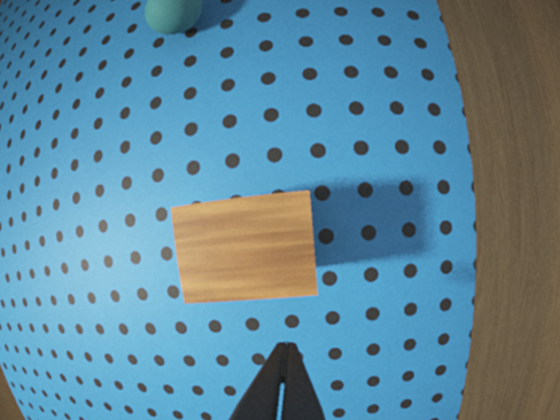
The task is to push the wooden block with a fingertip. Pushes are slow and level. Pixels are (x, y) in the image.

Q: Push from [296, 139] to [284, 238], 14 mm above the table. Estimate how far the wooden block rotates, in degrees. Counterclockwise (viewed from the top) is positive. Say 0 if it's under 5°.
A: -32
